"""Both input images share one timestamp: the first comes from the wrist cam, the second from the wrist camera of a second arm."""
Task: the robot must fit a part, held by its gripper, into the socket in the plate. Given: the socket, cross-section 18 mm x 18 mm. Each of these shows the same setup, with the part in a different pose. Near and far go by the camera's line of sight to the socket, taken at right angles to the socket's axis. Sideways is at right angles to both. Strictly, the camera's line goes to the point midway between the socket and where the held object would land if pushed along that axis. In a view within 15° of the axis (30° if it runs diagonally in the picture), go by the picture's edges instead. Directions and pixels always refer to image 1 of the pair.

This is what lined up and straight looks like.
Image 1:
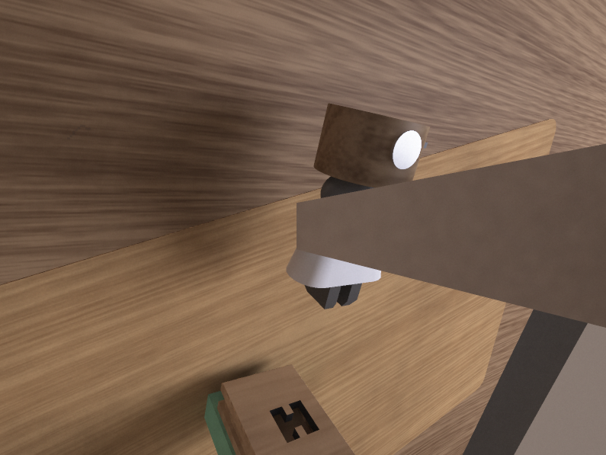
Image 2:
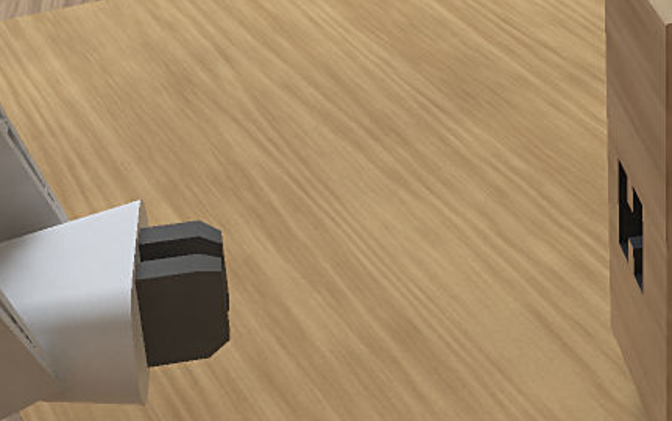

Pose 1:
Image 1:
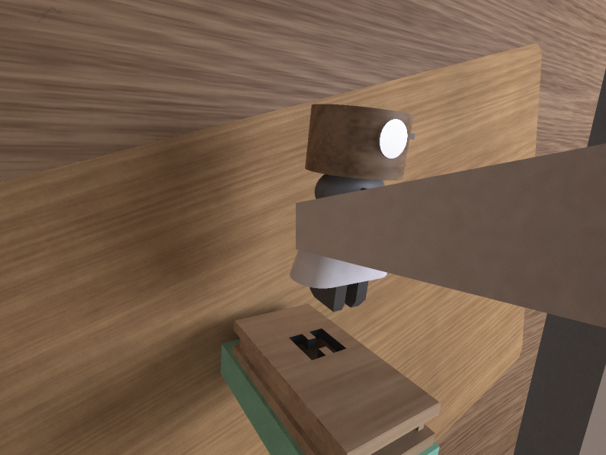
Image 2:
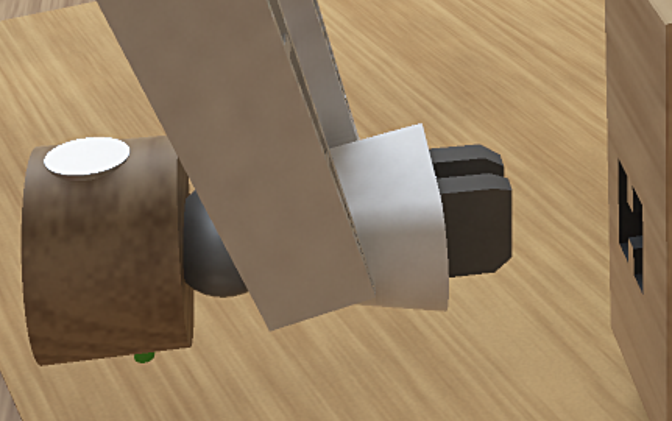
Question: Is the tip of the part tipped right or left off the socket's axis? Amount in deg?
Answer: Left, 1.6°
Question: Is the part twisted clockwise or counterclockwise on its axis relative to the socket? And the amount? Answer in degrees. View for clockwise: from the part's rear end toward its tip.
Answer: Clockwise, 0.5°
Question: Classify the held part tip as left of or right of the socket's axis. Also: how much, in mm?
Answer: Right, 6.1 mm
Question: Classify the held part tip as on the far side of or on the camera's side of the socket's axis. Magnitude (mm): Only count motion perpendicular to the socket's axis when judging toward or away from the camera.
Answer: Camera's side, 2.2 mm
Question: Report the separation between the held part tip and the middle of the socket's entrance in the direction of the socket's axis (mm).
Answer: 21.3 mm

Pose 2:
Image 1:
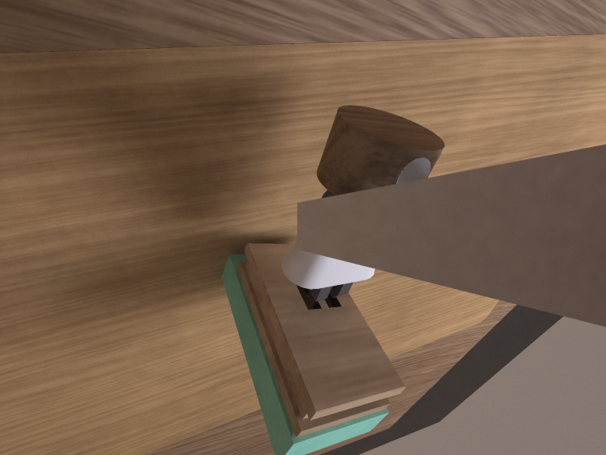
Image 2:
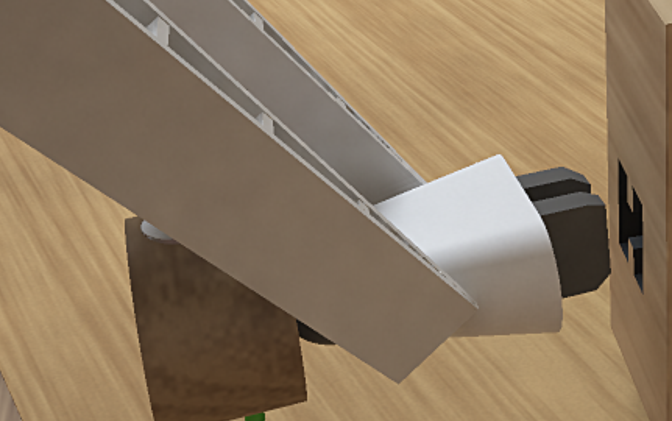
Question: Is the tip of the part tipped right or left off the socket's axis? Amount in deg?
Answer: Right, 4.9°
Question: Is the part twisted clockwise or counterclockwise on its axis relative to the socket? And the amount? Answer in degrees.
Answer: Counterclockwise, 3.4°
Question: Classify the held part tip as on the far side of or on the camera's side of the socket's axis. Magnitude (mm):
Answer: Camera's side, 3.7 mm
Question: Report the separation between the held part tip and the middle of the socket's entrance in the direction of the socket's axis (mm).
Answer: 6.5 mm

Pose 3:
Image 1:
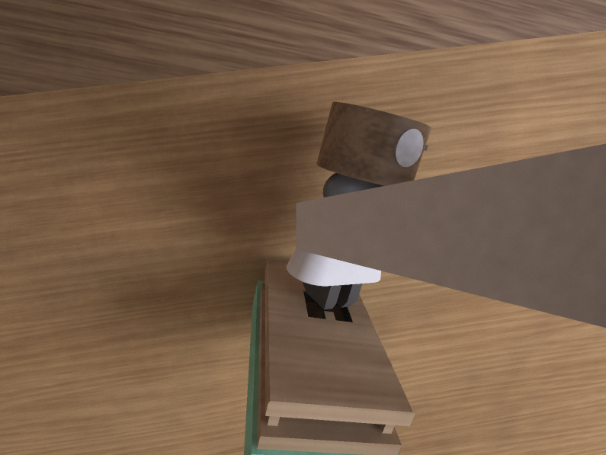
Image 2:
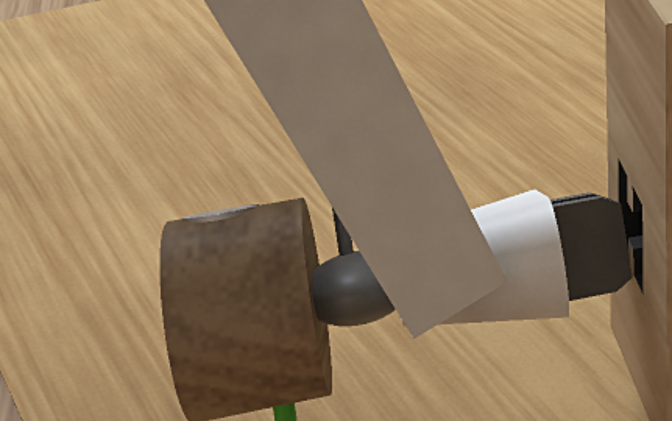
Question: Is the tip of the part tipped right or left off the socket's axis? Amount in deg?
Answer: Left, 0.6°
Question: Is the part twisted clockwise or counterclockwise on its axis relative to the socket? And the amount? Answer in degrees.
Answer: Counterclockwise, 25.7°
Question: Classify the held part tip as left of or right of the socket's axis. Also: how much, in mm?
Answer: Left, 0.6 mm
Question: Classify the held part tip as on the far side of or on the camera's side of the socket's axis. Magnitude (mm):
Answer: Far side, 2.1 mm
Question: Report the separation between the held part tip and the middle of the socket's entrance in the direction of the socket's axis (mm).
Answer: 1.7 mm

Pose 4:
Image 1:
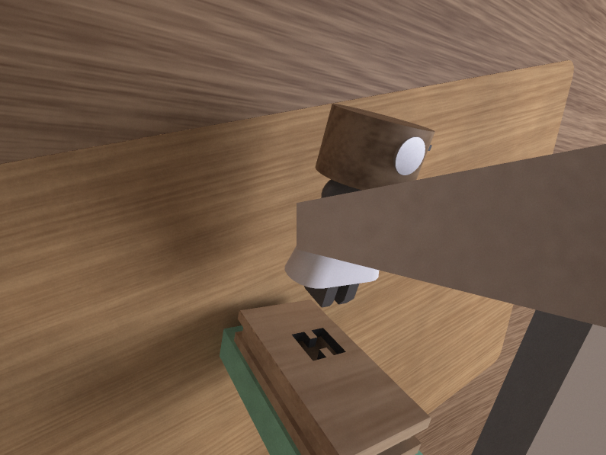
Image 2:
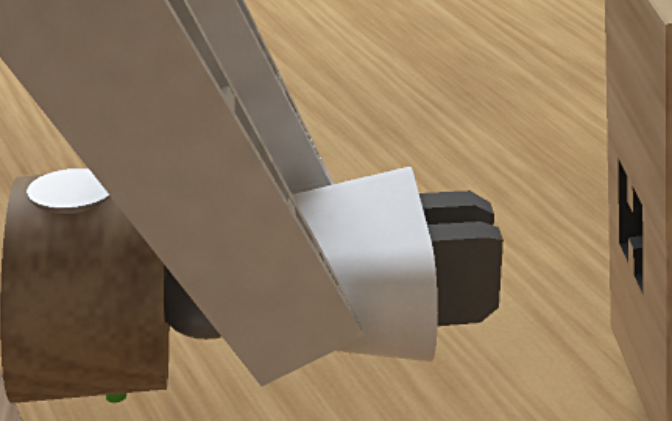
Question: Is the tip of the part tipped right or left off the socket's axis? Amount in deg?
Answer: Left, 3.4°
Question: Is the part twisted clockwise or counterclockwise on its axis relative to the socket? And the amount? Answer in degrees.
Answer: 0.0°
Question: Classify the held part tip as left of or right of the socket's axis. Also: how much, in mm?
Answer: Left, 2.0 mm
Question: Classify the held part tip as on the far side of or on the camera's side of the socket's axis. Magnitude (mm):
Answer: Camera's side, 1.7 mm
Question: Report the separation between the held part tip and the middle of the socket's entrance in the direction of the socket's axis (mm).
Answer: 24.6 mm
